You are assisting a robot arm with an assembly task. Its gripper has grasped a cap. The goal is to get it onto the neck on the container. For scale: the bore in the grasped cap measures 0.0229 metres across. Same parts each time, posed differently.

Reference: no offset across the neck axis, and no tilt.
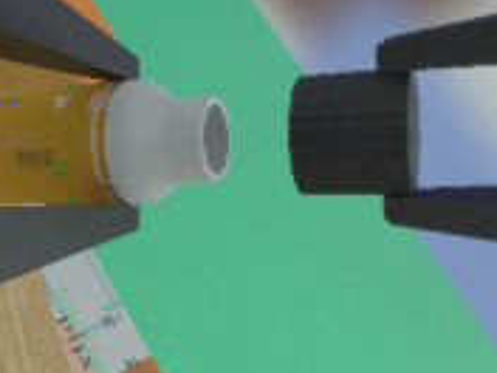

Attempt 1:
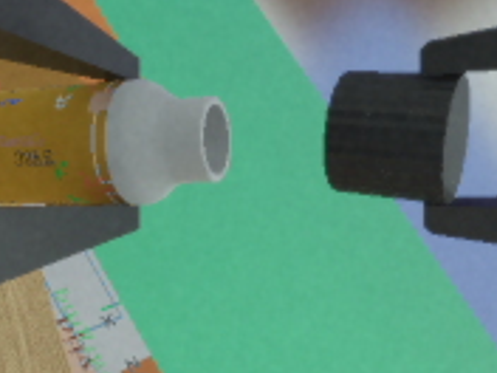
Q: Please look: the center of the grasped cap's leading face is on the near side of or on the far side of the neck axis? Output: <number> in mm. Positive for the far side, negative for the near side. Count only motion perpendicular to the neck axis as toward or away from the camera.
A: 3
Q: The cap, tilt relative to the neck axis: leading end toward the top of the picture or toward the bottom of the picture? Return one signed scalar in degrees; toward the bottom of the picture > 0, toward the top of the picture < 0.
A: -7
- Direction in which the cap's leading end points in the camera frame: [-0.84, -0.13, 0.53]
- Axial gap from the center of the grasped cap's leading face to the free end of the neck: 31 mm

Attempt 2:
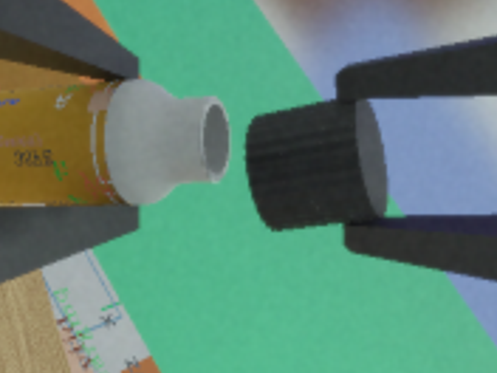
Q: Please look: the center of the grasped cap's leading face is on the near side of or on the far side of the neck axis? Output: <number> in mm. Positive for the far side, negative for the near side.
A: -2
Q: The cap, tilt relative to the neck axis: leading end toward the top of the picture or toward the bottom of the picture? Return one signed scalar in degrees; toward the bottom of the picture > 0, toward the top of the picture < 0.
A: 8
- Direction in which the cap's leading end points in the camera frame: [-0.86, 0.14, 0.48]
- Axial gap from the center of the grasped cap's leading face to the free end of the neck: 14 mm

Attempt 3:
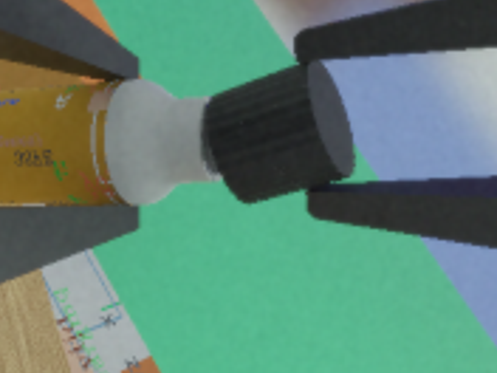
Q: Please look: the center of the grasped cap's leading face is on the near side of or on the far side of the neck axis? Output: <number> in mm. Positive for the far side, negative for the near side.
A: -3
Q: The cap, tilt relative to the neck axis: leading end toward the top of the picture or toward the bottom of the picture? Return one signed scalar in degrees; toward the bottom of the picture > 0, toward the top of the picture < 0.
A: 15
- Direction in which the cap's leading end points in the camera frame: [-0.83, 0.25, 0.50]
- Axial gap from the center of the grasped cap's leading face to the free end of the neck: 6 mm

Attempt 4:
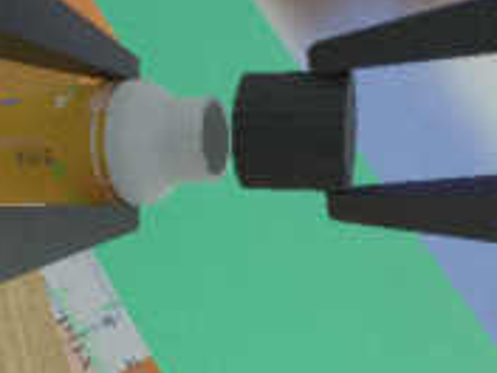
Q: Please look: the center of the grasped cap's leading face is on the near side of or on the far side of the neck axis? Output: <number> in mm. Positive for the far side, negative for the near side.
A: -1
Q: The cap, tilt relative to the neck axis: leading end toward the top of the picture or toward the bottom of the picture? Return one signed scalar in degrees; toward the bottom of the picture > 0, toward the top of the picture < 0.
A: -3
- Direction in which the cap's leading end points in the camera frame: [-0.93, -0.04, 0.36]
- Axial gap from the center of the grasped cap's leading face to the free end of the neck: 8 mm

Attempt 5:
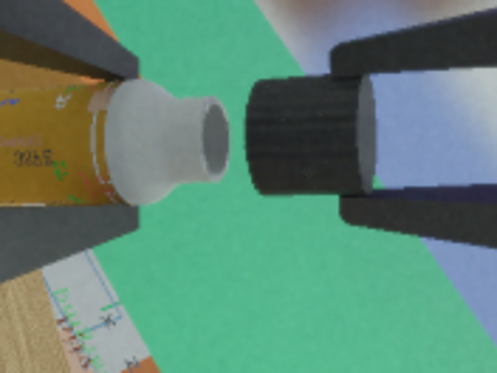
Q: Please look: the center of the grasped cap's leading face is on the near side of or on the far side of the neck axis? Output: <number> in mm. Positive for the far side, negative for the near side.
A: 0
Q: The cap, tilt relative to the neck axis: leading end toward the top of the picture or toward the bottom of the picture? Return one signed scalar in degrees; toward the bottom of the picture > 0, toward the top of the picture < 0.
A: 0
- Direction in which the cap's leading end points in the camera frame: [-0.90, 0.00, 0.43]
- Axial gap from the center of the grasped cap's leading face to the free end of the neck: 12 mm

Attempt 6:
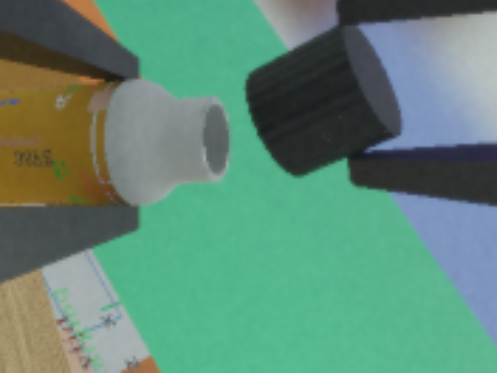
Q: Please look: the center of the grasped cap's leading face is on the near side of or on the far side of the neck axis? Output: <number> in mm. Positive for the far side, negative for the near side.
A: 1
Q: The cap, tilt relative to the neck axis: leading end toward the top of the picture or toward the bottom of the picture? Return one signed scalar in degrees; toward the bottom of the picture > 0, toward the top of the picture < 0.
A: 21
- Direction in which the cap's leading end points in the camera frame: [-0.77, 0.35, 0.54]
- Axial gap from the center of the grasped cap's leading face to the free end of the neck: 16 mm

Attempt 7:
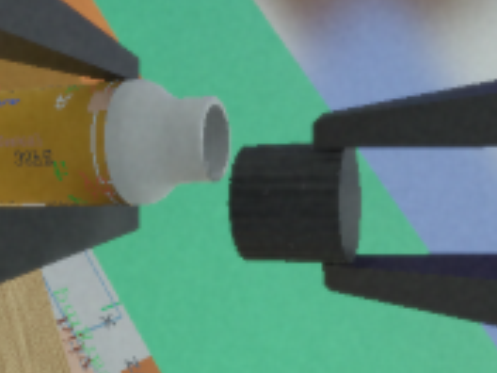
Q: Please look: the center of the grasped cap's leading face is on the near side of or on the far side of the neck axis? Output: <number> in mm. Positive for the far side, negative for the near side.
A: -1
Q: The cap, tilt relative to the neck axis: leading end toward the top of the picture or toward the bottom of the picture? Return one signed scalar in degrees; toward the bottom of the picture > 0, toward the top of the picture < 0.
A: 0
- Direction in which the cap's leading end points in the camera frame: [-0.90, 0.01, 0.43]
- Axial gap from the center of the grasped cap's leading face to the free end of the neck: 8 mm
